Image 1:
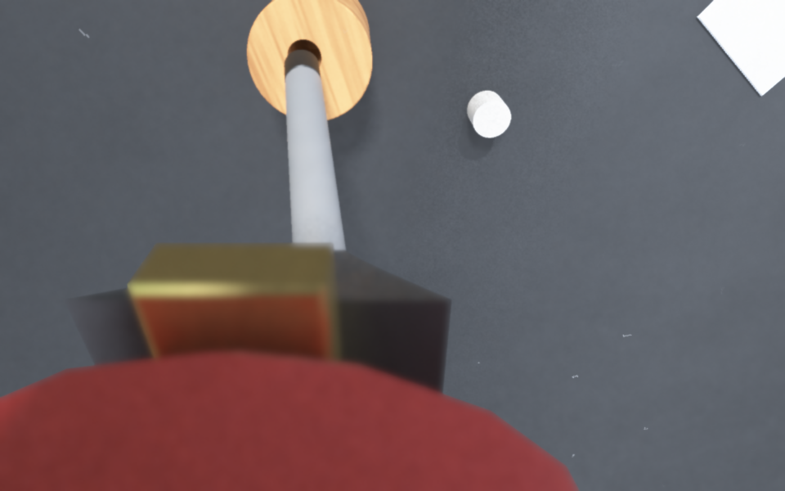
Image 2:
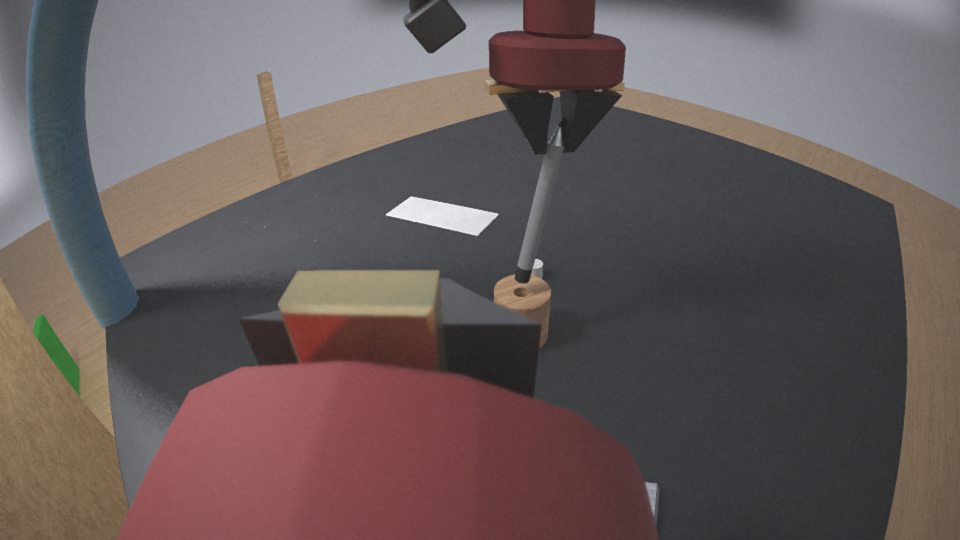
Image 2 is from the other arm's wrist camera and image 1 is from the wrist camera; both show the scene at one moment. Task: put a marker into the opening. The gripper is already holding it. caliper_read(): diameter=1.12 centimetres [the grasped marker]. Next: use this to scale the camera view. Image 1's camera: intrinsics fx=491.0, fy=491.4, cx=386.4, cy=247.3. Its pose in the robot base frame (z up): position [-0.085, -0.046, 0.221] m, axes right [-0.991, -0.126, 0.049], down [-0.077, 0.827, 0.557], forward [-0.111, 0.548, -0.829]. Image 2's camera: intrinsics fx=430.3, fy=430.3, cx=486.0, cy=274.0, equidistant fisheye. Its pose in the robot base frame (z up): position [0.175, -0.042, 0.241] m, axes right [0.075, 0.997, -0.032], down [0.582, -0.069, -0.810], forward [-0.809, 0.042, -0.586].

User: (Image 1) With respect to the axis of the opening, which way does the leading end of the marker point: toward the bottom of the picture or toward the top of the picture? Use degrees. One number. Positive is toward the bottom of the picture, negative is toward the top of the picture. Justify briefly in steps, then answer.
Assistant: Leading end at [301, 65]
50 mm back along its center line: [311, 162]
If it were straight, that would be at [281, 117]
The difference has a component of 48.8 px toward the bottom of the picture
At about 3.89 px/mm, that's 48.8 / 3.89 = 12.5 mm
Its rear end leans asin(12.5 / 50) = 14° that way, so its leading end points toward the top of the picture
Answer: -14

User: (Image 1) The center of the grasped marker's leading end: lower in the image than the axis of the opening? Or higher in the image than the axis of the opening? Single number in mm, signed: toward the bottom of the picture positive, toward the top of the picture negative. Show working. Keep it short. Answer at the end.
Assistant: Leading end at [301, 65], opening at [304, 57]
Gap along the axis ≈ 10.6 mm
Pushed straight in, it lands at [304, 57]
Its miss has a component of 0.0 px toward the bottom of the picture
Scale that way ≈ 3.1 px/mm
Offset = 0.0 / 3.1 = 0.0 mm
Answer: 0.0

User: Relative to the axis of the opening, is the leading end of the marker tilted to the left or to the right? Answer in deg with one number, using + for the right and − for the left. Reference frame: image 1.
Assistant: -7
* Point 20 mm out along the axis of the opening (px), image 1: [298, 72]
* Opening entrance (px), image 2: [521, 292]
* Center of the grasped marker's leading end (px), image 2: [521, 280]
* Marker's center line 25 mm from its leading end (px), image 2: [529, 249]
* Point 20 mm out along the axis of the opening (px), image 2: [521, 269]
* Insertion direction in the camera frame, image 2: [0.03, 0.81, 0.59]
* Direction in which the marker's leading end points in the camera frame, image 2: [-0.19, 0.88, 0.44]
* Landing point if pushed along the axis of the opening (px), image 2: [521, 292]
